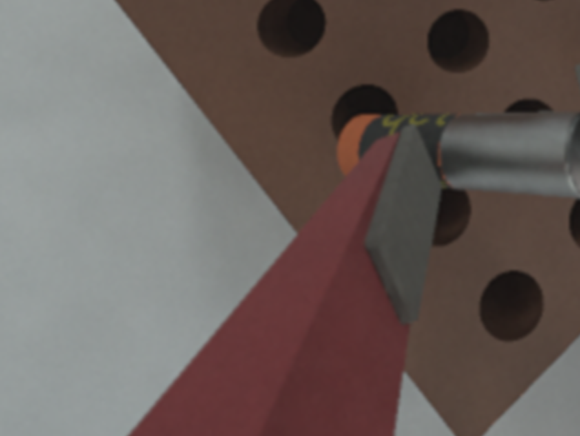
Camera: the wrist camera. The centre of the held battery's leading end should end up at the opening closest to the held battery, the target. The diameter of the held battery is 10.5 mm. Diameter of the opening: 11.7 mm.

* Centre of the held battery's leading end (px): (361, 147)
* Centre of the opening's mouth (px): (365, 118)
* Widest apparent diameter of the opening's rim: 70 px
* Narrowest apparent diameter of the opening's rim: 65 px
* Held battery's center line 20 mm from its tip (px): (449, 150)

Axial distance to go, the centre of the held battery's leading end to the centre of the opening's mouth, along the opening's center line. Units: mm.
Hard to tell from nearly end-on: about 0 to 5 mm. A look from the side would settle it.
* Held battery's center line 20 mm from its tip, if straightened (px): (353, 181)
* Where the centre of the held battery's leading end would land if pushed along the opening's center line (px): (362, 143)

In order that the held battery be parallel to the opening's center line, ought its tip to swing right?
Yes

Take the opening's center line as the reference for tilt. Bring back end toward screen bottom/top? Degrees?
Toward screen bottom, 6°

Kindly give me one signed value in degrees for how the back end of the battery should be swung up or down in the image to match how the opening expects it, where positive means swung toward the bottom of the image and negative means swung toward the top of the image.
+6°

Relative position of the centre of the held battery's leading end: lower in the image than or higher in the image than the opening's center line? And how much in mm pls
4 mm lower
